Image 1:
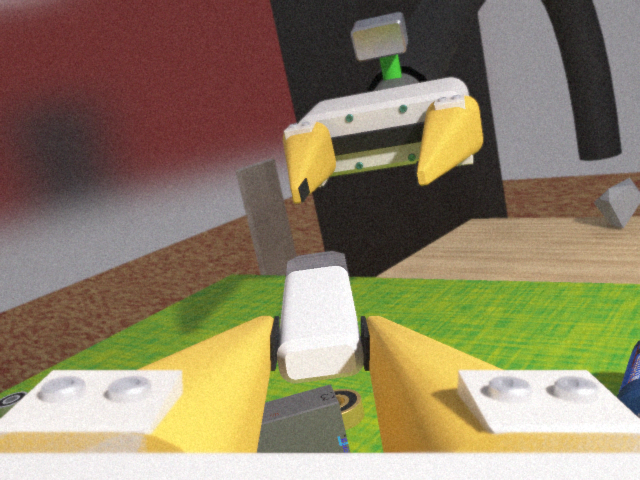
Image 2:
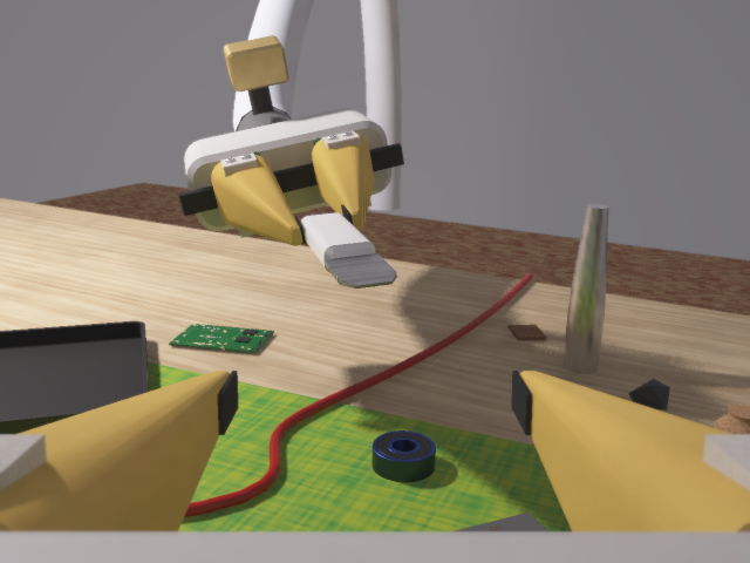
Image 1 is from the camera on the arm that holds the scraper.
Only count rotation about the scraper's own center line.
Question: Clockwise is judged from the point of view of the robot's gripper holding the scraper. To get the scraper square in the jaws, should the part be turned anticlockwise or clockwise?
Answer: clockwise
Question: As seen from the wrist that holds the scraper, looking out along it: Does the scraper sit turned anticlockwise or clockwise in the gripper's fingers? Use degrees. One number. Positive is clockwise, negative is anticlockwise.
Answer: -8
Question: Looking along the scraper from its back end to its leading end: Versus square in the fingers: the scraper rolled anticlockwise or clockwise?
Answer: anticlockwise
